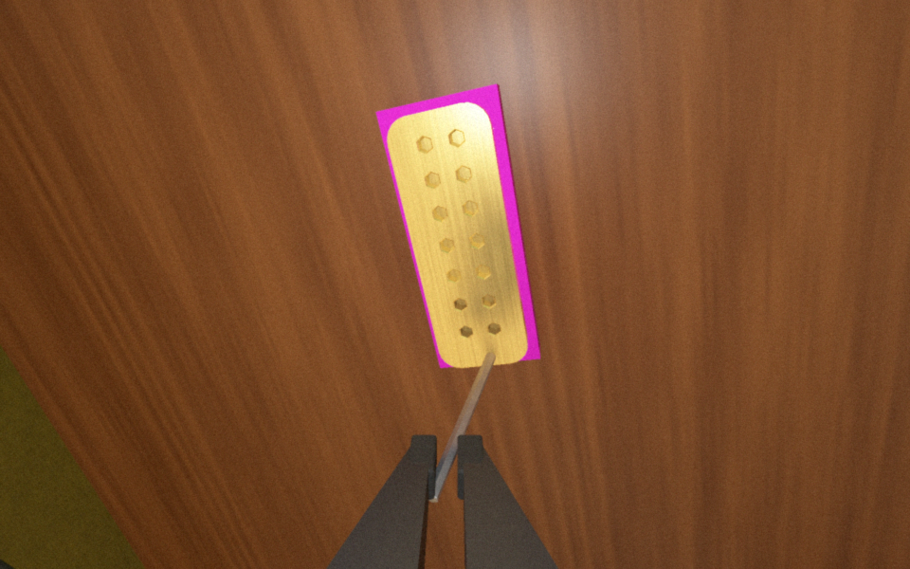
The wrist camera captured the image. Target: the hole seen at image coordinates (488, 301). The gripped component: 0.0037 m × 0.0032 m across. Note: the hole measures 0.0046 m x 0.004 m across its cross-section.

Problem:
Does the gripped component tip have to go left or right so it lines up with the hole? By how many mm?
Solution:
left, 4.2 mm

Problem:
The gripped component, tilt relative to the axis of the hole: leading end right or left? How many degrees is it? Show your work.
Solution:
Leading end at (491, 355)
50 mm back along its center line: (439, 479)
If it were straight, that would be at (474, 462)
The difference has a component of 31.7 px left
At about 3.93 px/mm, that's 31.7 / 3.93 = 8.1 mm
Its rear end leans asin(8.1 / 50) = 9° that way, so its leading end points right
Answer: right, 9 deg

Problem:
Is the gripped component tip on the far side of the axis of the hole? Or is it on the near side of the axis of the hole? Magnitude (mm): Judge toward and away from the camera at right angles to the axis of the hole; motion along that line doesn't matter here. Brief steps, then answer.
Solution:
Leading end at (491, 355), hole at (488, 301)
Gap along the axis ≈ 0.6 mm
Pushed straight in, it lands at (491, 355)
Its miss has a component of 52.0 px to the far side
Scale that way ≈ 2.57 px/mm
Offset = 52.0 / 2.57 = 20.2 mm
Answer: far side, 20.2 mm

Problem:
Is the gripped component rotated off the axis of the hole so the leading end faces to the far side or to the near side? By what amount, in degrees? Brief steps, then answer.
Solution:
If it were straight, the gripped component would be seen about 32° from end-on
It's seen about 44° from end-on
Its rear end leans 44 - 32 = 12° to the far side, so its leading end points to the near side
Answer: near side, 12 deg

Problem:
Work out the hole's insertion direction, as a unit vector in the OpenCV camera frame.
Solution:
[0.16, -0.38, 0.91]

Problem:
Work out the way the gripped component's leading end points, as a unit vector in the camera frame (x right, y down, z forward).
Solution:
[0.34, -0.52, 0.79]

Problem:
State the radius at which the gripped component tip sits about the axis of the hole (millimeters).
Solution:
20.7 mm
